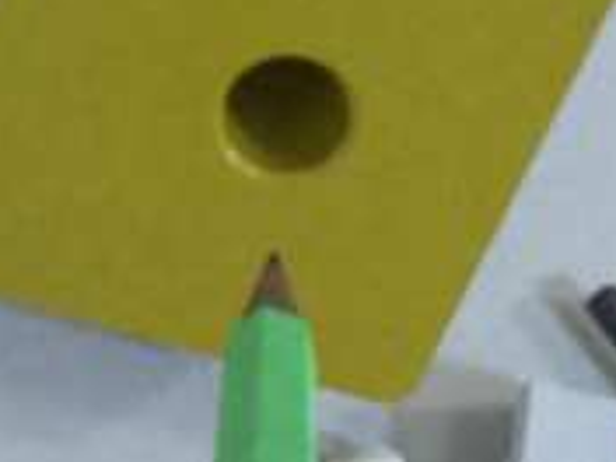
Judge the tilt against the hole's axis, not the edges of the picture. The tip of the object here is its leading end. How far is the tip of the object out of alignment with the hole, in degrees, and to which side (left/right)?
2 degrees, right
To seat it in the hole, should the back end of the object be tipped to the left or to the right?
right
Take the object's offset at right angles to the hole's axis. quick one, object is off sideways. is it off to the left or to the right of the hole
to the left
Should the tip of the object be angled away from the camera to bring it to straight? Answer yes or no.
no
